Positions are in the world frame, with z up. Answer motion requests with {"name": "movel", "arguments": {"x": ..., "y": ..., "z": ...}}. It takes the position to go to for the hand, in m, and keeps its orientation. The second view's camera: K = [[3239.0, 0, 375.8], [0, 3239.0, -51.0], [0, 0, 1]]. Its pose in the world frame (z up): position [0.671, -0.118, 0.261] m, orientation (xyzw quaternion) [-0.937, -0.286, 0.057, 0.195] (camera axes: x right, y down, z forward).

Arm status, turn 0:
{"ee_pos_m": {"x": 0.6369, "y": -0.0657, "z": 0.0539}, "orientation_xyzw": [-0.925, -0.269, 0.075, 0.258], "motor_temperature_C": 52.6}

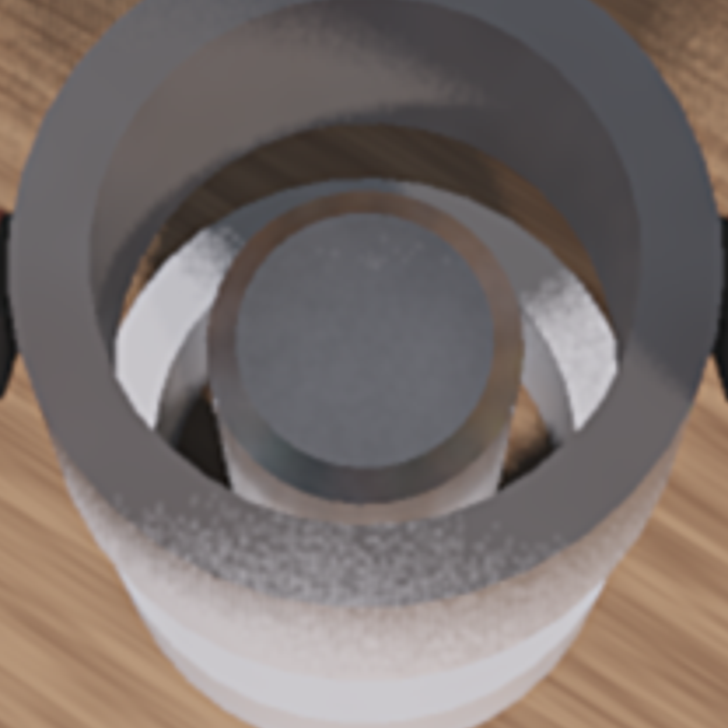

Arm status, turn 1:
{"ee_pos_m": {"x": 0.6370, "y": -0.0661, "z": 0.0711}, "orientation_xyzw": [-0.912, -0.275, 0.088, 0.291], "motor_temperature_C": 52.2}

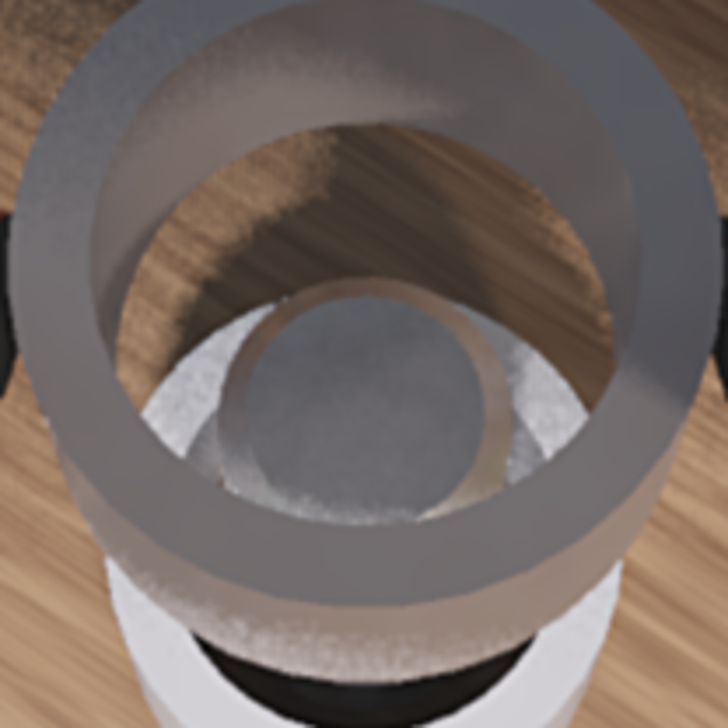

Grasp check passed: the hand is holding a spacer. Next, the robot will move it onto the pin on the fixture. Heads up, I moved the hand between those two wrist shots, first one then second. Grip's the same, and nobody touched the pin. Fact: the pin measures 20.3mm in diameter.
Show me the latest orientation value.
[-0.912, -0.275, 0.088, 0.291]
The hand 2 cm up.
{"name": "movel", "arguments": {"x": 0.6370, "y": -0.0661, "z": 0.0911}}
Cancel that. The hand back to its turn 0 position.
{"name": "movel", "arguments": {"x": 0.6369, "y": -0.0657, "z": 0.0539}}
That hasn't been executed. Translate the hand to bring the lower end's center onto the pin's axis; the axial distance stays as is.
{"name": "movel", "arguments": {"x": 0.6361, "y": -0.0648, "z": 0.0711}}
